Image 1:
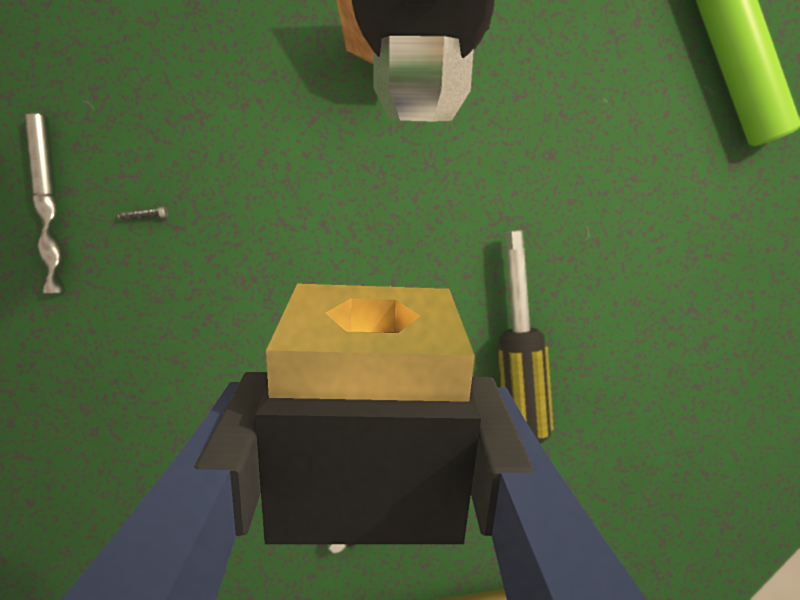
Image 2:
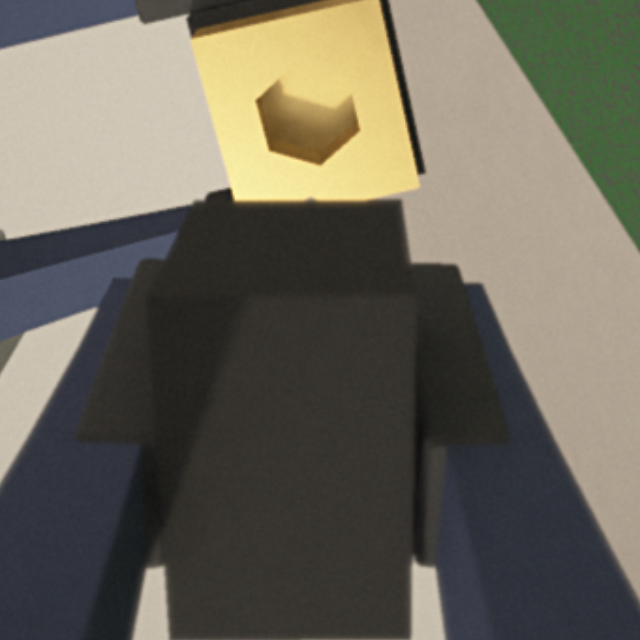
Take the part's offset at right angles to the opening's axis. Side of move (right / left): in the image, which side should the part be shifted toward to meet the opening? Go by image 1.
Left

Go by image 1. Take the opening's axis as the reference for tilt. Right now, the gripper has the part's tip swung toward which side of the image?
Right

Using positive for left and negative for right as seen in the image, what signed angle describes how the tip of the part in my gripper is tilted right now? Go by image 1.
-2°

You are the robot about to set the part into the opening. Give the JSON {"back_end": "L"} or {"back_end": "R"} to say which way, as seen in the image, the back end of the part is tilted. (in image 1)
{"back_end": "L"}
